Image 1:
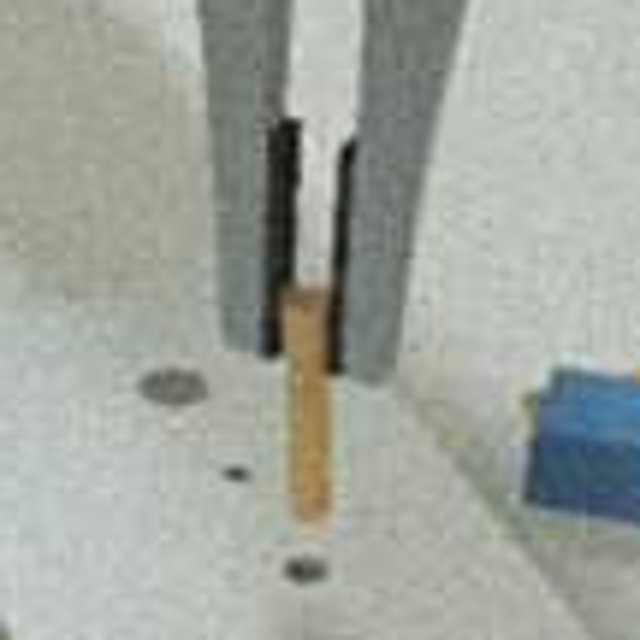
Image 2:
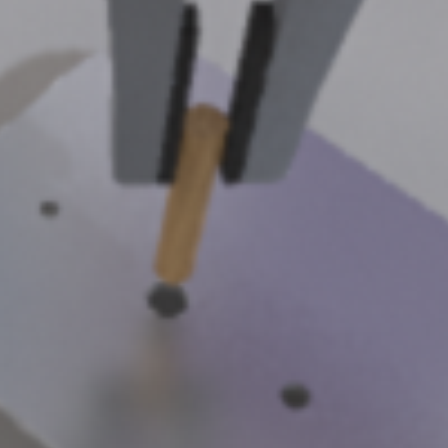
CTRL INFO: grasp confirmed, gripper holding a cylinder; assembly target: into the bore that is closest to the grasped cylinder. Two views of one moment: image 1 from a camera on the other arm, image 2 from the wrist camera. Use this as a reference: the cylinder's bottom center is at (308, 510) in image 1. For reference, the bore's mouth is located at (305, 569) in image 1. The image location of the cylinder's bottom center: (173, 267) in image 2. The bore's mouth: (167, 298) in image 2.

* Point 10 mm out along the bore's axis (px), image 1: (309, 494)
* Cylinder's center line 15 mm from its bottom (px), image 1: (307, 396)
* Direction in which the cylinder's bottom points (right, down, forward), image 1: [0.03, 0.68, 0.73]
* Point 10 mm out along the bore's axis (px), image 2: (175, 257)
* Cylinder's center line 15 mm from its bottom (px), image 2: (190, 191)
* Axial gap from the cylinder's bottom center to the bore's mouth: 7.8 mm
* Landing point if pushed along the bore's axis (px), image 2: (167, 299)
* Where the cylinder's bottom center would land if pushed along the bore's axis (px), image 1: (305, 569)
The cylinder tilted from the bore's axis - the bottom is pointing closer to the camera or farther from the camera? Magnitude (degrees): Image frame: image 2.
4 deg closer
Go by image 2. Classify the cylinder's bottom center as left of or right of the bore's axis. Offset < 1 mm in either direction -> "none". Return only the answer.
none
